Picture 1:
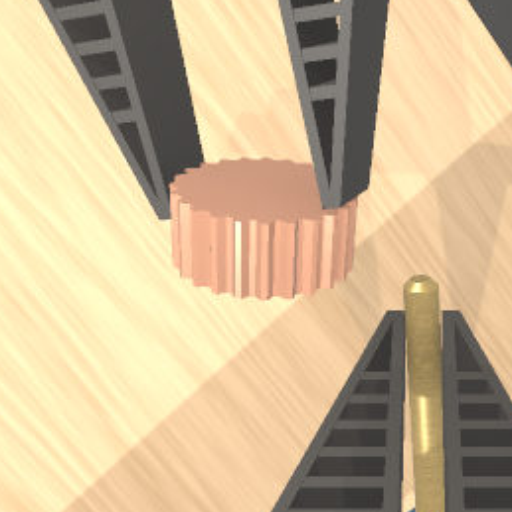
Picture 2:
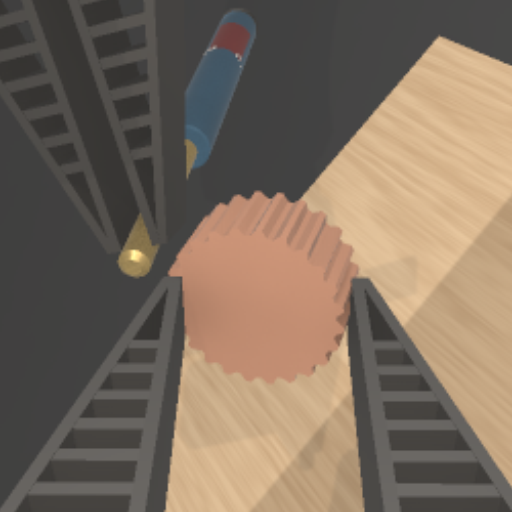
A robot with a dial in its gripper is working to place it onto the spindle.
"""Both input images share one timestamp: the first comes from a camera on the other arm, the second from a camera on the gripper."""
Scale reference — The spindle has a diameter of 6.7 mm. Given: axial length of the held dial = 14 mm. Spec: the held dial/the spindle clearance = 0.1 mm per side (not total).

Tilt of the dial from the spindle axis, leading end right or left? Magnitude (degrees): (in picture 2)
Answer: Right, 9°

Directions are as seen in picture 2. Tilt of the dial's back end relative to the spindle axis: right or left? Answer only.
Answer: Left
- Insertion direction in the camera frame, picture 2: [0.11, -0.55, 0.83]
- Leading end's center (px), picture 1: (264, 258)
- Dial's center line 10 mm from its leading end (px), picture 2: (259, 297)
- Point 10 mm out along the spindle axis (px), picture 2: (119, 296)
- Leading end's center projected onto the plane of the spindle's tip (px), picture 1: (266, 276)
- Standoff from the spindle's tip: 3.5 mm

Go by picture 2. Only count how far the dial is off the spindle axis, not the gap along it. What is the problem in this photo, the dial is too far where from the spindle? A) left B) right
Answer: B

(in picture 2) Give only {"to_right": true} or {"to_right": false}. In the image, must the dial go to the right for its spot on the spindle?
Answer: {"to_right": false}
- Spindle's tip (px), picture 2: (132, 267)
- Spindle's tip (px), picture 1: (420, 278)
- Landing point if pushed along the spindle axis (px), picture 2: (276, 259)
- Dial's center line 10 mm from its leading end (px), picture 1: (265, 208)
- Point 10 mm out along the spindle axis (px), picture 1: (418, 226)

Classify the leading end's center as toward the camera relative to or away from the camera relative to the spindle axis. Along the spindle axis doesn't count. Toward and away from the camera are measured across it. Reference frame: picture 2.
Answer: Toward

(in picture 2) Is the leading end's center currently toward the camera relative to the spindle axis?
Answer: Yes
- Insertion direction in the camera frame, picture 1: [0.04, 0.92, 0.39]
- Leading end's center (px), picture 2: (274, 269)

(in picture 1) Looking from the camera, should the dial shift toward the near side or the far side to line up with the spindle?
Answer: Near side
